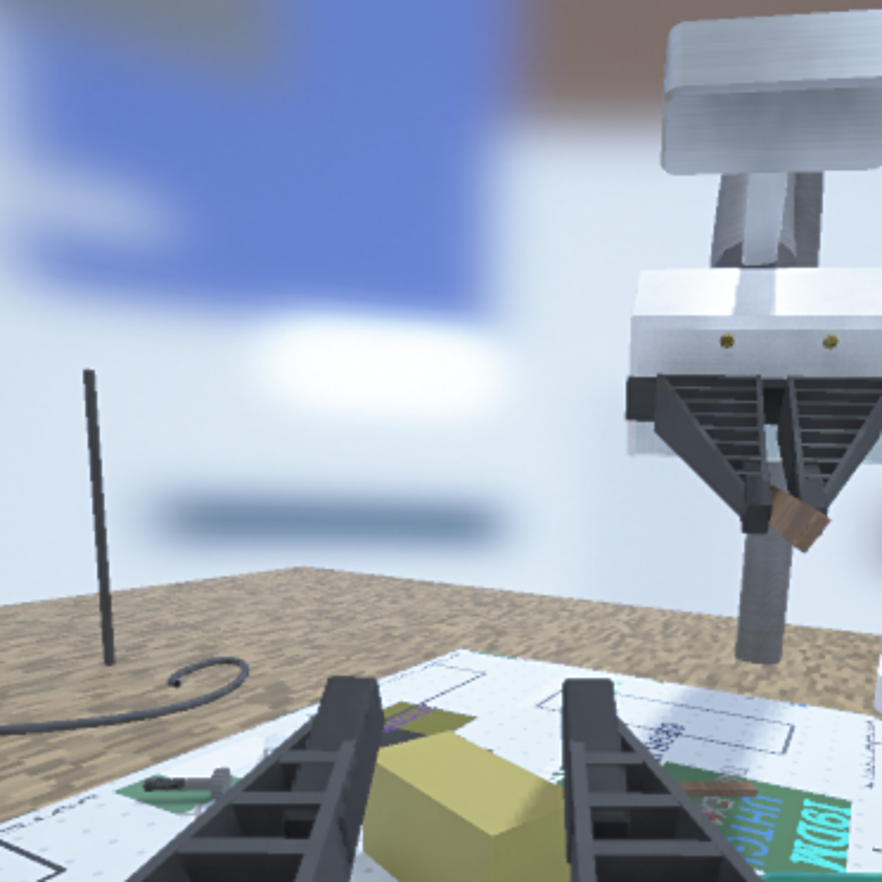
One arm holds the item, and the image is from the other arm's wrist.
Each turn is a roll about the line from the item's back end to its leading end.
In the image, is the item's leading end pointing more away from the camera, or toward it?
toward

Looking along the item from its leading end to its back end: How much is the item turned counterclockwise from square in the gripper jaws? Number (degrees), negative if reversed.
-31

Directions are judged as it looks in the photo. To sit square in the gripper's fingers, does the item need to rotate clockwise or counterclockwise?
counterclockwise

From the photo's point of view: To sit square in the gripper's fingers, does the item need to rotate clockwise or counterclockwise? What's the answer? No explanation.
counterclockwise

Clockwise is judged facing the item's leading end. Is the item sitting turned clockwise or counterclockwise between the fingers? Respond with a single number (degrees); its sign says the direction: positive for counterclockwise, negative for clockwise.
-31
